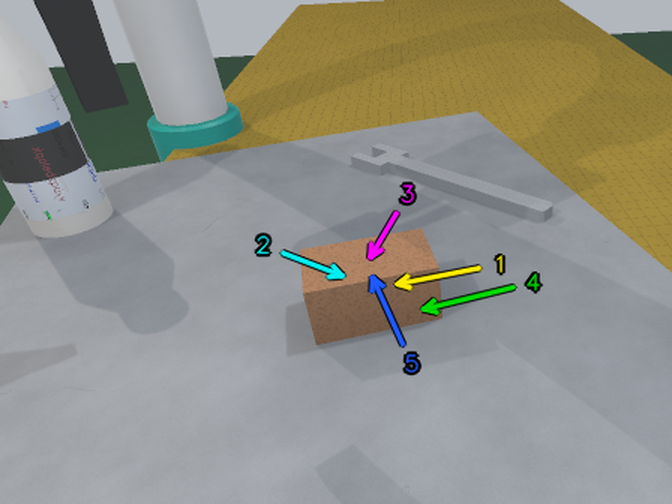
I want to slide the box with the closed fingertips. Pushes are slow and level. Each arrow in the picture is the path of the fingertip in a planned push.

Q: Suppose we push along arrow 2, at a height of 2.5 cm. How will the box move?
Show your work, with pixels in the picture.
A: The push goes from [283, 253] to [342, 275].
In the picture, it goes mostly right.
The center of mass is at [371, 284]. Projected to the push's height, it's at [369, 273].
The push's line passes below the center of mass.
Pushing right, below the center of mass, turns it counterclockwise.
Answer: It slides, and turns counterclockwise by about 25° (seen from above).
